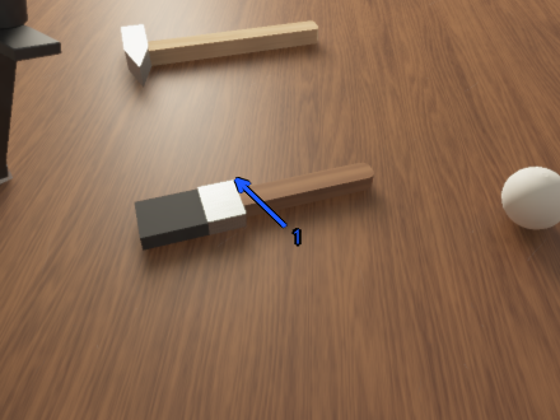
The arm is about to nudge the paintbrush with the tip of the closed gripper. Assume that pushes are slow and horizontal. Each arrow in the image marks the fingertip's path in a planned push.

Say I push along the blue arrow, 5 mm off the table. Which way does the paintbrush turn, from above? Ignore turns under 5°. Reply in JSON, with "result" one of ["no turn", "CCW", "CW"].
{"result": "CCW"}
